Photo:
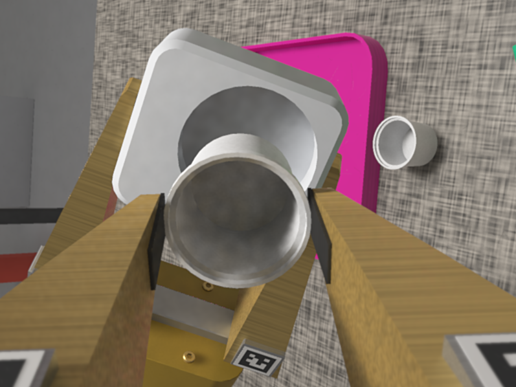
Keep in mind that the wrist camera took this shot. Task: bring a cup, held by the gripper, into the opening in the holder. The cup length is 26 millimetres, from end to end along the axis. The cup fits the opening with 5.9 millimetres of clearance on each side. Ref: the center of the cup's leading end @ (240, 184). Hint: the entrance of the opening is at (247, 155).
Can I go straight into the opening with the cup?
Yes. It's lined up and straight, so slide it straight in.
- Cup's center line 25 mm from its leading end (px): (237, 222)
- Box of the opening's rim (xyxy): [177, 86, 317, 219]
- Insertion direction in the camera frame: [0.05, -0.39, 0.92]
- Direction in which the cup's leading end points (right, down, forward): [0.05, -0.39, 0.92]
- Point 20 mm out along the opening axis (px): (245, 179)
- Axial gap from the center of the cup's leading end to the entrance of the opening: 16 mm
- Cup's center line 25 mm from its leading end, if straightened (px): (237, 222)
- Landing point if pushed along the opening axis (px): (242, 165)
